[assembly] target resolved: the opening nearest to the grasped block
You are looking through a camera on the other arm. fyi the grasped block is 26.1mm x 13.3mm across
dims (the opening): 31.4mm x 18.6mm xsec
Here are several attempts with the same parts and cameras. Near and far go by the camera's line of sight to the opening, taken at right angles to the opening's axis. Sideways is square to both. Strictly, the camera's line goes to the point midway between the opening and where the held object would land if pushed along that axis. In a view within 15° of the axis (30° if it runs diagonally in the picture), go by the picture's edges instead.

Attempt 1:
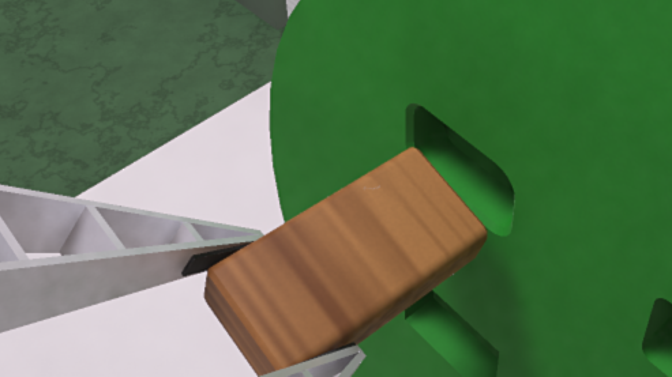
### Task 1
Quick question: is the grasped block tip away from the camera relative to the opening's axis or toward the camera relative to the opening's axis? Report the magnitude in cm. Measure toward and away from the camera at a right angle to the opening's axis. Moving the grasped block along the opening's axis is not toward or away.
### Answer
away, 0.4 cm

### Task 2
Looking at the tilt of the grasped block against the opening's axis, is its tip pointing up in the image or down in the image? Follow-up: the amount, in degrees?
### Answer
down, 1°

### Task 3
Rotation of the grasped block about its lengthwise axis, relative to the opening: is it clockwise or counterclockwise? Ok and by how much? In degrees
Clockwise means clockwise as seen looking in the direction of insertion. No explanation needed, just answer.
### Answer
clockwise, 16°

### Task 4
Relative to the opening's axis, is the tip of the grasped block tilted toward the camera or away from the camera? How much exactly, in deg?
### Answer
away, 2°

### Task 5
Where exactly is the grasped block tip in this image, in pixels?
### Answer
(445, 200)

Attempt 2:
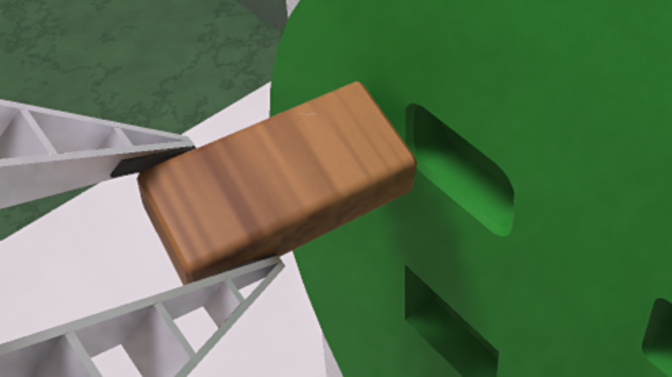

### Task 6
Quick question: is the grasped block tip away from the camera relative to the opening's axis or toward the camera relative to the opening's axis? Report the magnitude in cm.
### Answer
away, 1.0 cm

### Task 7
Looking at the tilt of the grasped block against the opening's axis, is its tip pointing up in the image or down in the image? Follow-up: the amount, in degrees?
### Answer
down, 7°

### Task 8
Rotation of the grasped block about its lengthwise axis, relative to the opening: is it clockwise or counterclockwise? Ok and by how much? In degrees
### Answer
clockwise, 11°

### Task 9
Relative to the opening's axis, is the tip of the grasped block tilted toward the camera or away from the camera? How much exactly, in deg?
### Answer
toward, 5°

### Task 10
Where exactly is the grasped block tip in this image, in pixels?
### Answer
(386, 134)
